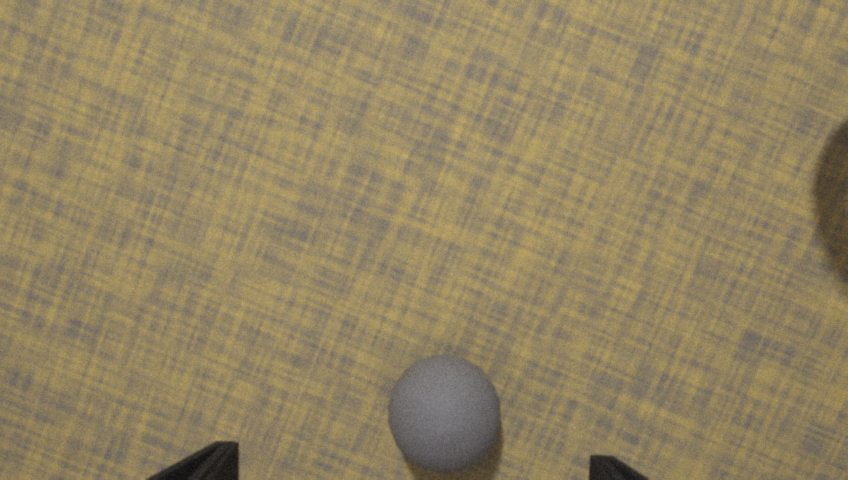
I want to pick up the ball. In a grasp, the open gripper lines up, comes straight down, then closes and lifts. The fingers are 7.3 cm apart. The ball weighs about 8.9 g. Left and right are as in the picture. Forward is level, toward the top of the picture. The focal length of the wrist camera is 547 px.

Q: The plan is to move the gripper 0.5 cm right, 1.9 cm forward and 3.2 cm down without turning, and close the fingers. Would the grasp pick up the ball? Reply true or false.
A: false

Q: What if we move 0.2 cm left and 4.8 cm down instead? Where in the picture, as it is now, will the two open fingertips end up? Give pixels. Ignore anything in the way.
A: (286, 383) and (533, 392)

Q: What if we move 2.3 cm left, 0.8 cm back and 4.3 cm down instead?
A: (212, 416) and (464, 425)

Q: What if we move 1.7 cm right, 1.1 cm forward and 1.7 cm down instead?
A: (333, 381) and (639, 393)

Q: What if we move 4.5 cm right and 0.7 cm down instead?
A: (451, 445) and (780, 457)

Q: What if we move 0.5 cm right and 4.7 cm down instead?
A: (309, 384) and (557, 393)
